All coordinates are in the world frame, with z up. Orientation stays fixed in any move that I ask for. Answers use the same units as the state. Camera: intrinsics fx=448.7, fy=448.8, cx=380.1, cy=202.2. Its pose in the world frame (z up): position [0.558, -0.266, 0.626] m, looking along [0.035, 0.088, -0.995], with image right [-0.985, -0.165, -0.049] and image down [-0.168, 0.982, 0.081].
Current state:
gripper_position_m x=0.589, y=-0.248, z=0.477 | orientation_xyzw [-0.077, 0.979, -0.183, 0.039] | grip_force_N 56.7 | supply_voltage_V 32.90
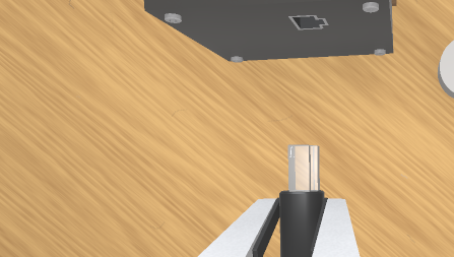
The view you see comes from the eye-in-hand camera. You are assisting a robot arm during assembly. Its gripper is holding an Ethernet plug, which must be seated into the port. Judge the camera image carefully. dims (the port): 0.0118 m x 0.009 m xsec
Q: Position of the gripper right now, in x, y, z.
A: x=0.589, y=-0.248, z=0.477
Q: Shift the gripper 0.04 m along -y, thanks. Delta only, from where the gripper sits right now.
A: x=0.000, y=-0.040, z=0.000
